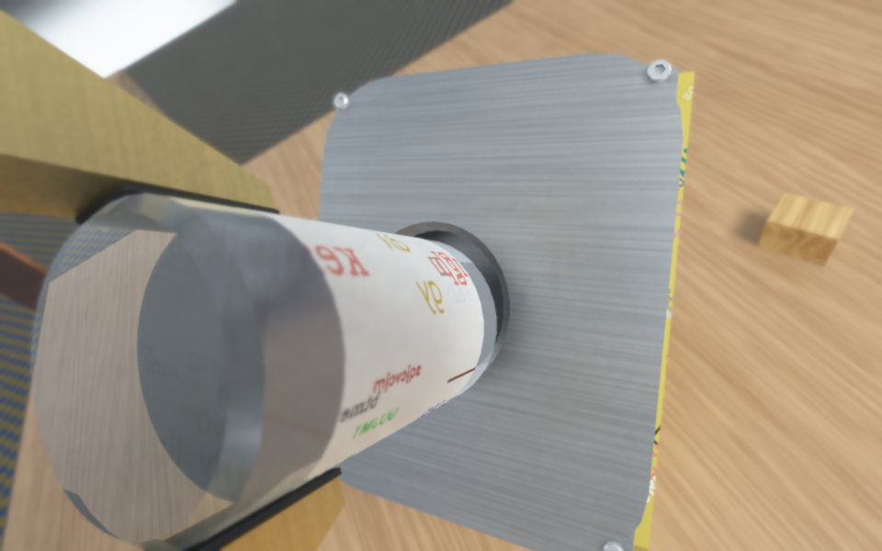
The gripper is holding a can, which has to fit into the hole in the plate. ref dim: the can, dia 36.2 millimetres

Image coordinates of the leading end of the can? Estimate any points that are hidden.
x=423, y=320
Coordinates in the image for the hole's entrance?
x=428, y=305
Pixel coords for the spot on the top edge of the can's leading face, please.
x=413, y=250
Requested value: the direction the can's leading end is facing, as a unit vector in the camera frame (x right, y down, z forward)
[0.43, 0.01, 0.90]
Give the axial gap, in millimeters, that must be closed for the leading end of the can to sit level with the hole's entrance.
10 mm
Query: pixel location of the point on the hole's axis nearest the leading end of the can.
x=407, y=308
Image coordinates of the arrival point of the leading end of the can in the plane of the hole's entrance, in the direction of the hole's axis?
x=442, y=317
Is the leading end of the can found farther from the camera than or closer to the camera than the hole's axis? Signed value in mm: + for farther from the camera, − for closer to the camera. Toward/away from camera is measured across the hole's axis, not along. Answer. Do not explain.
-4
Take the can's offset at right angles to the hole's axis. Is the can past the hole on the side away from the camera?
No
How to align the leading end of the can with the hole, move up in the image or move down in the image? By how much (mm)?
3 mm up
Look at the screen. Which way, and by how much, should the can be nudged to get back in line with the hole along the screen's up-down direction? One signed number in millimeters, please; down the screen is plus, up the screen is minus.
-3 mm
